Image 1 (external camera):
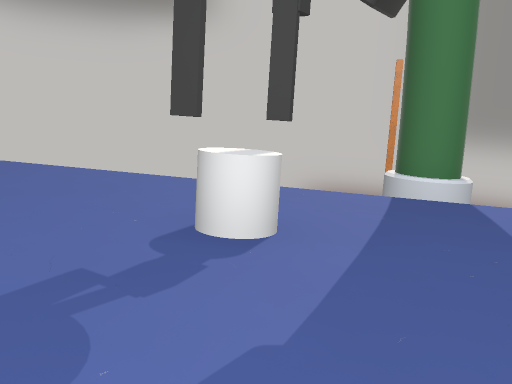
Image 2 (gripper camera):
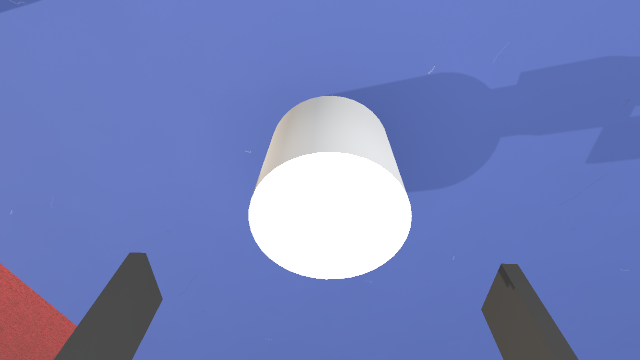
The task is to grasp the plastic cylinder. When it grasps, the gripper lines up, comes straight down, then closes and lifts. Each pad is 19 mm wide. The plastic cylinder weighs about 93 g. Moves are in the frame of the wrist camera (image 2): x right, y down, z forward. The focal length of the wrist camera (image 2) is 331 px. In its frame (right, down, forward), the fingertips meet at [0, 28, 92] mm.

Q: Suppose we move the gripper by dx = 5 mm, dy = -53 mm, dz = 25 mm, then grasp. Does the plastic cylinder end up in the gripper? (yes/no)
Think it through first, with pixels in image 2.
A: Open fingertips: [203, 107] and [466, 113]
Their height above the table: 19 mm
Way in: clear.
The fingers overlap it by 30 mm from their tips.
They meet a corner or a slope.
That's too steep for friction to hold.
Answer: no

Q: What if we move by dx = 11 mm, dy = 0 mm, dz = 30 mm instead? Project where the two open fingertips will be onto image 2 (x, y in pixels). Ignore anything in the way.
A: [226, 251] and [477, 259]

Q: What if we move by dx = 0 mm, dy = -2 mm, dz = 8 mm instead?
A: [168, 263] and [476, 273]

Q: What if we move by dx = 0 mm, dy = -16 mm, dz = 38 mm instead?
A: [202, 207] and [440, 213]

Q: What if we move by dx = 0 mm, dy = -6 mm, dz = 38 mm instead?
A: [203, 234] and [439, 241]
